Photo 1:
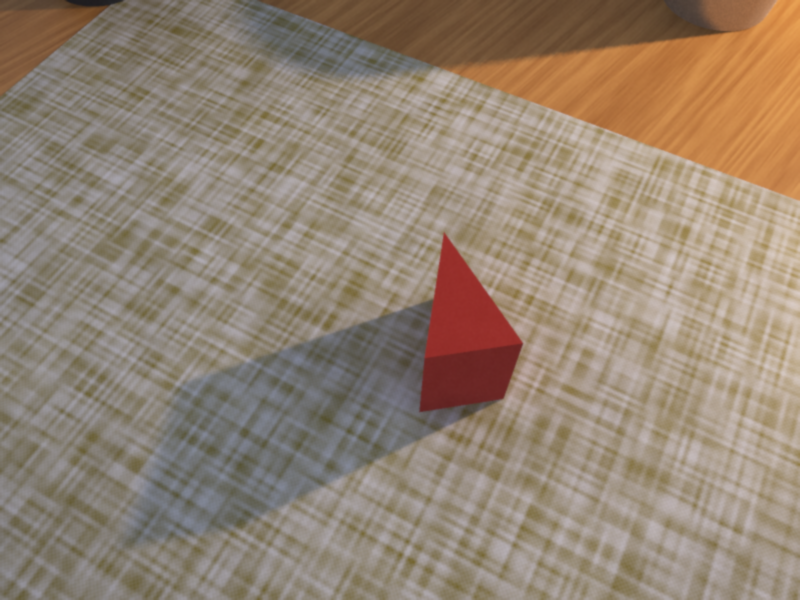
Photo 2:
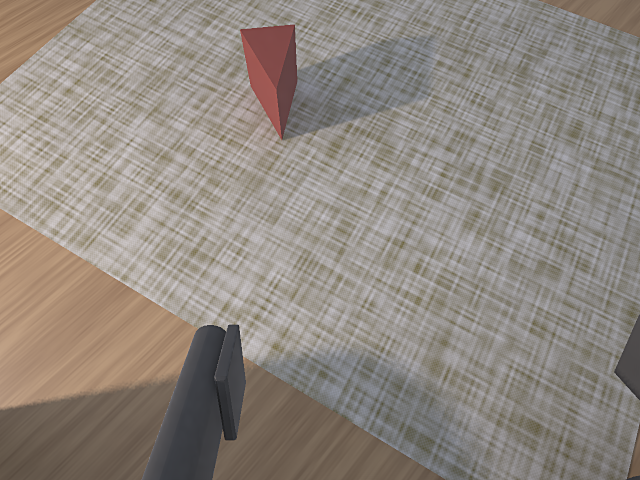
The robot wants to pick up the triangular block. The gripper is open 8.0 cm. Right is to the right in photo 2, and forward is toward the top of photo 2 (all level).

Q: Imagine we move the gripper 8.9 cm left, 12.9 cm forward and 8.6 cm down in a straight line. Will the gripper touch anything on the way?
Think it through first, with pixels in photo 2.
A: Path of the gripper's tip: (436, 348) to (193, 118)
Height above the table: 12.1 cm to 3.5 cm
Nothing is in the way.
Answer: No
